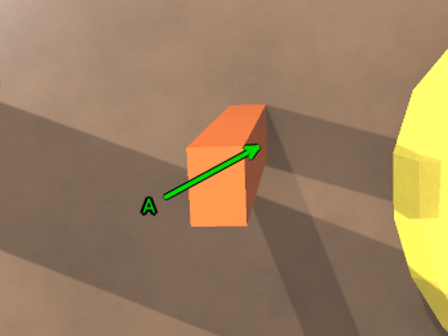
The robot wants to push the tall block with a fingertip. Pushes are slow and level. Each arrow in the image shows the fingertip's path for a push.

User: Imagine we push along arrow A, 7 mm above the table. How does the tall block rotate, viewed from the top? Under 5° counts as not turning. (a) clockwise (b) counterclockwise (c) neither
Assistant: b
